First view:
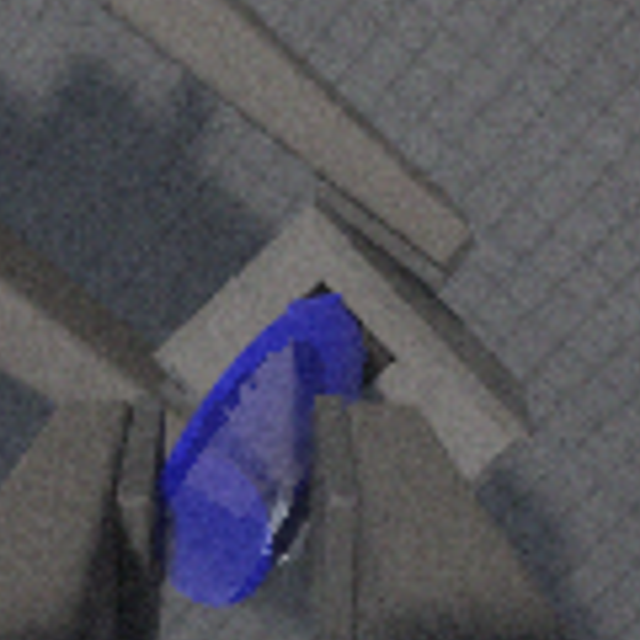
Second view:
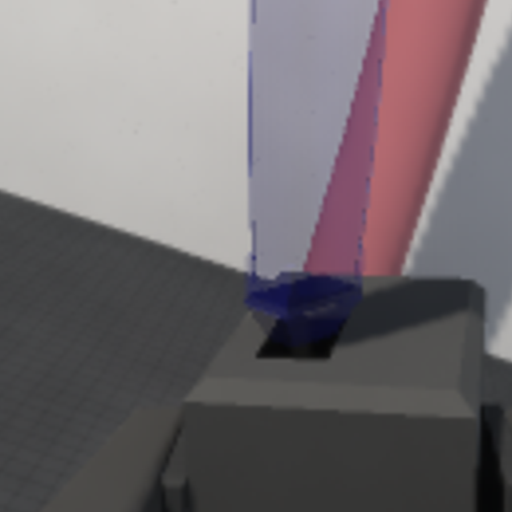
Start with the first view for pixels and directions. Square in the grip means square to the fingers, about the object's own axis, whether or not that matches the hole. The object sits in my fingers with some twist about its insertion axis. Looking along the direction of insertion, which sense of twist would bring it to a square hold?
Clockwise
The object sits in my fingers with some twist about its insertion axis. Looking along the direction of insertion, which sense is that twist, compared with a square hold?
Counterclockwise
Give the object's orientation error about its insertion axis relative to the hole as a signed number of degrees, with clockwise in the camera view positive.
32°
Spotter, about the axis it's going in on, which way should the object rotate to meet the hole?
Counterclockwise
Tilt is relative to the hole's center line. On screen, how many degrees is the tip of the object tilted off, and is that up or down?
3°, up
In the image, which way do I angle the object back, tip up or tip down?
Tip down
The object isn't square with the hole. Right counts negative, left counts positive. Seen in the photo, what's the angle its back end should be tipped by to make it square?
-2°
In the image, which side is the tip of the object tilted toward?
Right
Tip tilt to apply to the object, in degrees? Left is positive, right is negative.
+2°
